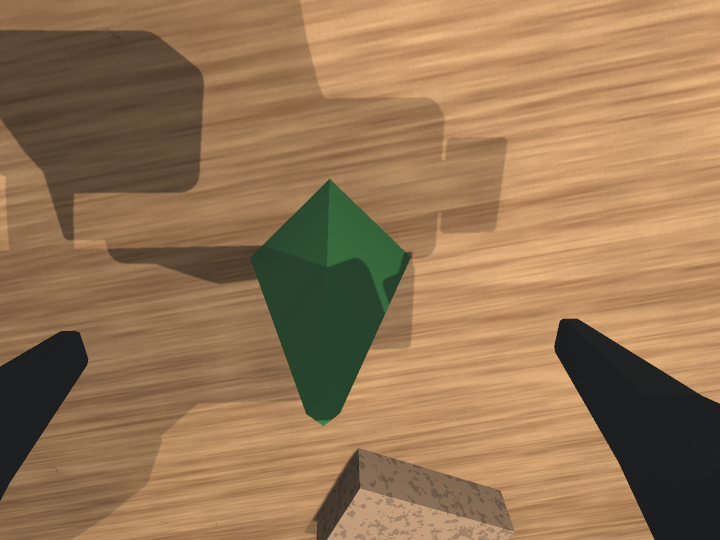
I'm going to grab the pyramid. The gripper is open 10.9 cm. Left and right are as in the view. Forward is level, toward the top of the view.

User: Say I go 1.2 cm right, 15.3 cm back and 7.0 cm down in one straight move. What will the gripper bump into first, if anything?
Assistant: Nothing
